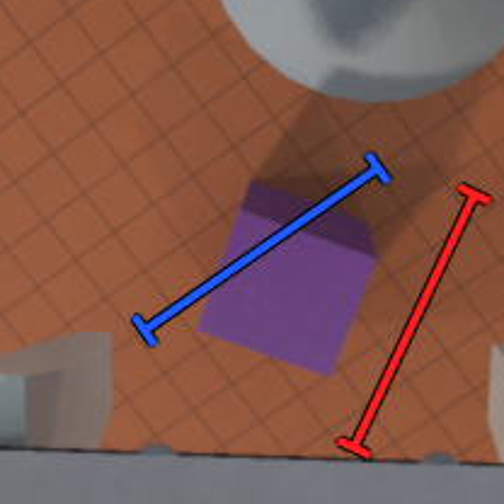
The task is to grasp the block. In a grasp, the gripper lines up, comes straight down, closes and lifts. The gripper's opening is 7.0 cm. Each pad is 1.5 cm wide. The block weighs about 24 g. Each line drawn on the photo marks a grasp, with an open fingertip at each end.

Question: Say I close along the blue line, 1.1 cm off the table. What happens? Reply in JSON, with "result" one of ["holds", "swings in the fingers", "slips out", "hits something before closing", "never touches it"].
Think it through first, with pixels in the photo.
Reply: Open fingertips: [144, 330] and [378, 168]
Way in: clear.
The fingers overlap it by 1.8 cm from their tips.
Width at the pads: 3.9 cm
Once gripped, the pads press on it about 10° from head-on.
Weight: about 24 g
Center of mass: [287, 272], 0.8 cm horizontally from the middle of where it's gripped
The pads can hold that.
Answer: {"result": "holds"}
